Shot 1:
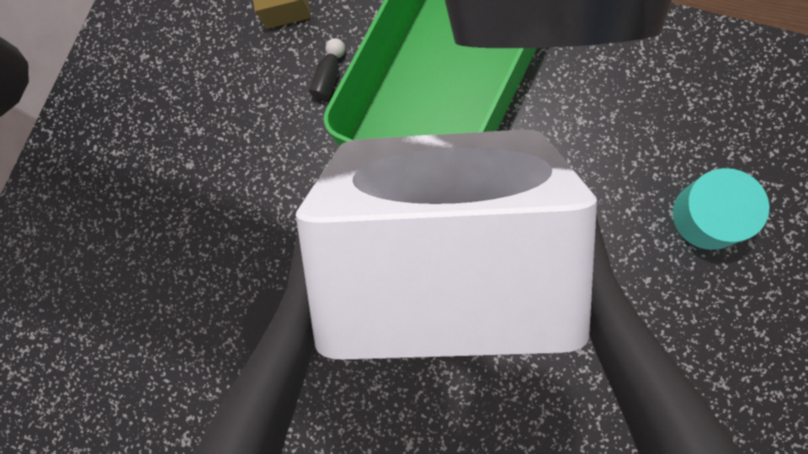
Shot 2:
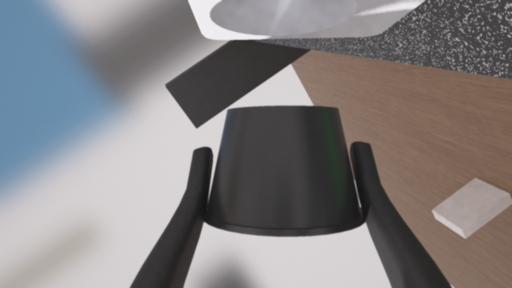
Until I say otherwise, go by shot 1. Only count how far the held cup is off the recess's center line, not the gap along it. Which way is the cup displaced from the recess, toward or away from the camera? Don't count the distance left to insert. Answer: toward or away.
away

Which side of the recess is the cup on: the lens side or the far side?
the far side

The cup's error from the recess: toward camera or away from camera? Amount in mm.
Away from camera, 3.7 mm.

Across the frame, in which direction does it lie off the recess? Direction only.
right

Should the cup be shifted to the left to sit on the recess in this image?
Yes
